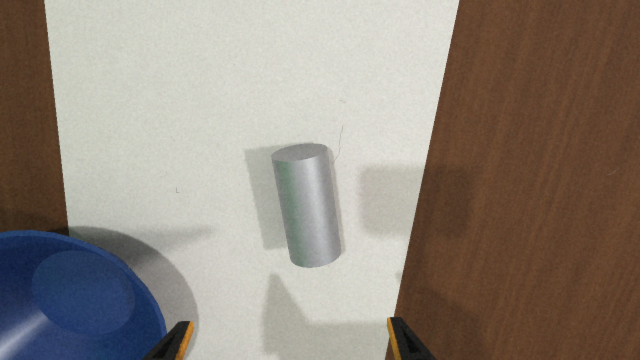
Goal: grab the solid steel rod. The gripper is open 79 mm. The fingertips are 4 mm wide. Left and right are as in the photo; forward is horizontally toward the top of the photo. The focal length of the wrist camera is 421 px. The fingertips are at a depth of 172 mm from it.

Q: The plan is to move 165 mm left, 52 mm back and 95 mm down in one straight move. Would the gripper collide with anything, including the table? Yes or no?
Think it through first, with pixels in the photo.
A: Path of the gripper's tip: [290, 323] to [46, 294]
Height above the table: 121 mm to 26 mm
After 162 mm, a finger hits the bowl at [144, 294].
Answer: Yes

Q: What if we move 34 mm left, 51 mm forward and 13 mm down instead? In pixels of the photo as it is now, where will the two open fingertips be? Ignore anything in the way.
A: [102, 197] and [303, 194]
